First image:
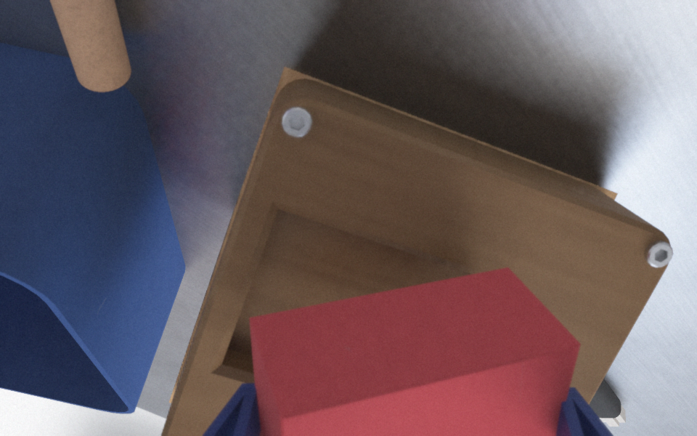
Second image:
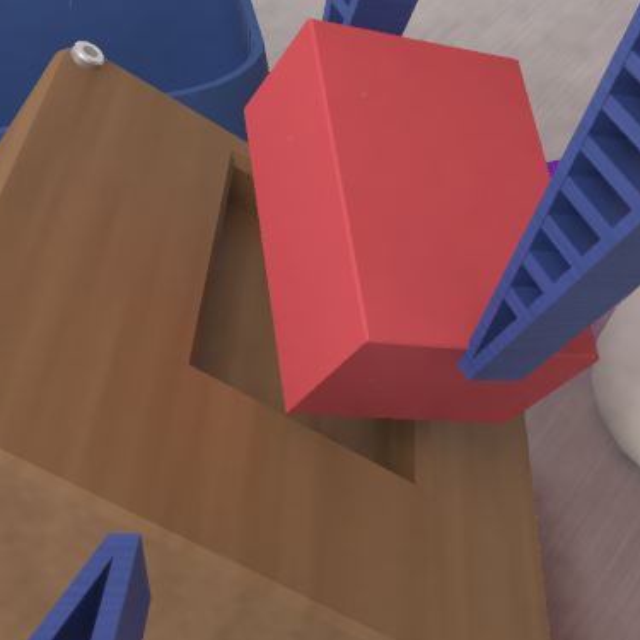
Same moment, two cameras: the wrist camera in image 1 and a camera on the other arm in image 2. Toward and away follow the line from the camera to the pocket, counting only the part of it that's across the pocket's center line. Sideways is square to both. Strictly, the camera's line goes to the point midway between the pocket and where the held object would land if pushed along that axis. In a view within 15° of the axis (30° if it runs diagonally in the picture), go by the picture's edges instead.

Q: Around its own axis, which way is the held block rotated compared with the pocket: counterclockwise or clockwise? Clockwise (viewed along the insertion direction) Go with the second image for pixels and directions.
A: counterclockwise
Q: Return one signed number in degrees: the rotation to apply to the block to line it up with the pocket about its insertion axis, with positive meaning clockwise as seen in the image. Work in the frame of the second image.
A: 23
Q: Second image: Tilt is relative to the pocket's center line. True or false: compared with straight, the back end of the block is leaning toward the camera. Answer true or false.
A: true
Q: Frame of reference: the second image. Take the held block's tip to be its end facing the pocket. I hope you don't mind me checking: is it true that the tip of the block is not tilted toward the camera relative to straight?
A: Yes
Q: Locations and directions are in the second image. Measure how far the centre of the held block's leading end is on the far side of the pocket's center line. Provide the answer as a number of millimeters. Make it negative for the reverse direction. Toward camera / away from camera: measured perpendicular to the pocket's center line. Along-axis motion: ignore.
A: -2.6
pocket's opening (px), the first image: (364, 329)
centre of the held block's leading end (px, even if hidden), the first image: (381, 364)
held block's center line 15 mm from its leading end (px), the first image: (407, 412)
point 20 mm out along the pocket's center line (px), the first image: (372, 373)
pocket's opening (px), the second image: (323, 306)
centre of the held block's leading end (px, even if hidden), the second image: (370, 263)
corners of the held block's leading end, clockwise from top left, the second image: (245, 112), (438, 143), (501, 422), (287, 412)
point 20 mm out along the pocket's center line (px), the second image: (387, 235)
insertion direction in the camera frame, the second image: [-0.56, 0.66, 0.50]
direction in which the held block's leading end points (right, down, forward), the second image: [-0.43, 0.50, 0.75]
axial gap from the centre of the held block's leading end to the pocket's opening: 14.8 mm
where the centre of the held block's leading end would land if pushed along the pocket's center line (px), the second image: (323, 316)
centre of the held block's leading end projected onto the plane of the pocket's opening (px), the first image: (375, 332)
